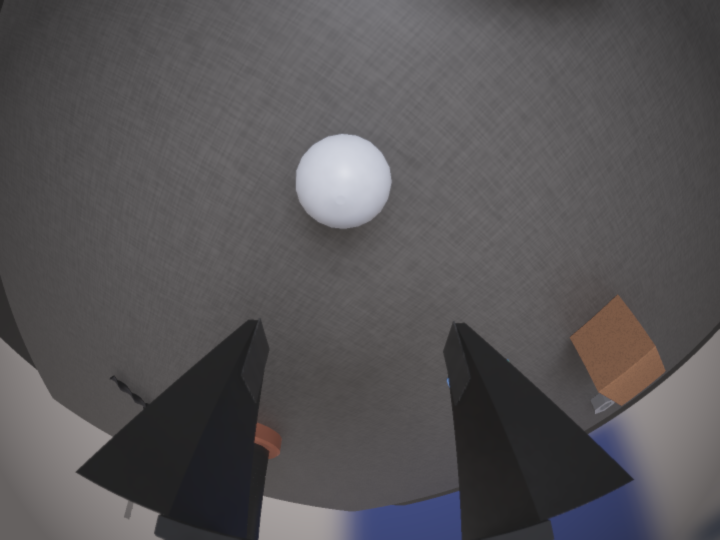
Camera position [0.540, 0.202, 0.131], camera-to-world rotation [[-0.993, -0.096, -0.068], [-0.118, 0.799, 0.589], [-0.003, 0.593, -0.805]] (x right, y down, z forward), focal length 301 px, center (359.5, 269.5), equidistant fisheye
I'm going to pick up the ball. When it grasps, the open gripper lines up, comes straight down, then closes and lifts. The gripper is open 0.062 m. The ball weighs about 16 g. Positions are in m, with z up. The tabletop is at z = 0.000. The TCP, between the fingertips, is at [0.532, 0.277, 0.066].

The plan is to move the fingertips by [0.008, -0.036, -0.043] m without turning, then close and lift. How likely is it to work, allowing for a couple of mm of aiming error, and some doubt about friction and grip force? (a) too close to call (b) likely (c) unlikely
b

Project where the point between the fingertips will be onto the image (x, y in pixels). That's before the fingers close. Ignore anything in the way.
[348, 182]

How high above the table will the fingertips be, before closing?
0.022 m

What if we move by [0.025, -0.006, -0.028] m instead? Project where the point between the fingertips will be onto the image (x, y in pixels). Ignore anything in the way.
[296, 266]

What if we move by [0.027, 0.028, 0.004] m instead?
[279, 384]

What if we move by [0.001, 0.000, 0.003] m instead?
[354, 344]

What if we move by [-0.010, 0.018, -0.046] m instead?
[374, 291]

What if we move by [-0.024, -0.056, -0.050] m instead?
[436, 140]

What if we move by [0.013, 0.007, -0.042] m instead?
[327, 274]

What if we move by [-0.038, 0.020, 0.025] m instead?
[456, 431]

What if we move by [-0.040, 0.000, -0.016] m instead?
[459, 312]
